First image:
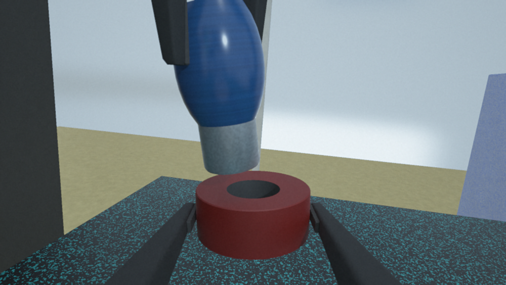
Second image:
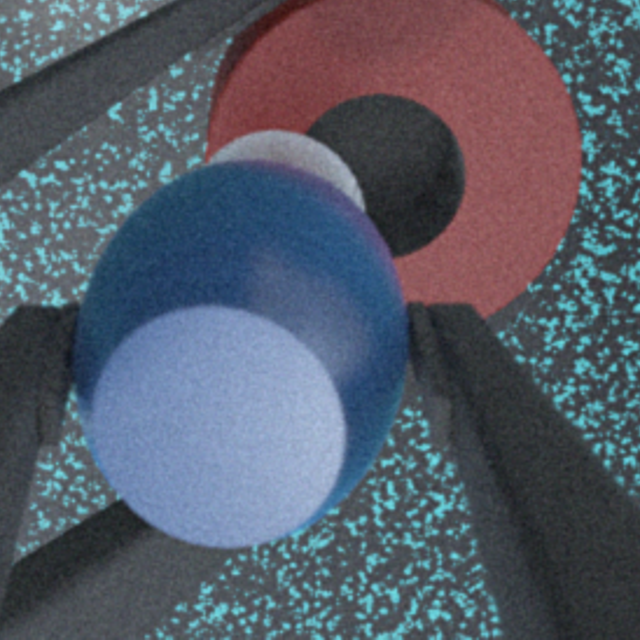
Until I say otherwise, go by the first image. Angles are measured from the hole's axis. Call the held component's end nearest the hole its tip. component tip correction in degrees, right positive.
-6

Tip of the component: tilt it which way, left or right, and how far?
6° to the left

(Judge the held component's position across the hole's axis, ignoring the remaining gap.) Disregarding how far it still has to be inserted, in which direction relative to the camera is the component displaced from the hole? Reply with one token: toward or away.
toward

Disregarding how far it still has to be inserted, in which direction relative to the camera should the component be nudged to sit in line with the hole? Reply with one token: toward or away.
away

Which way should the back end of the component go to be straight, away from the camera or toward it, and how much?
Away from the camera, 4 degrees.

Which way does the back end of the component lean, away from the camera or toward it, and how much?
Toward the camera, 4 degrees.

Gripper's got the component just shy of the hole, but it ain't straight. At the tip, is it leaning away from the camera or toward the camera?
Away

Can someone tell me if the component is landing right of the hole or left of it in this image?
It's landing left of it.

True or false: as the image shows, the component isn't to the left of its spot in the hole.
False
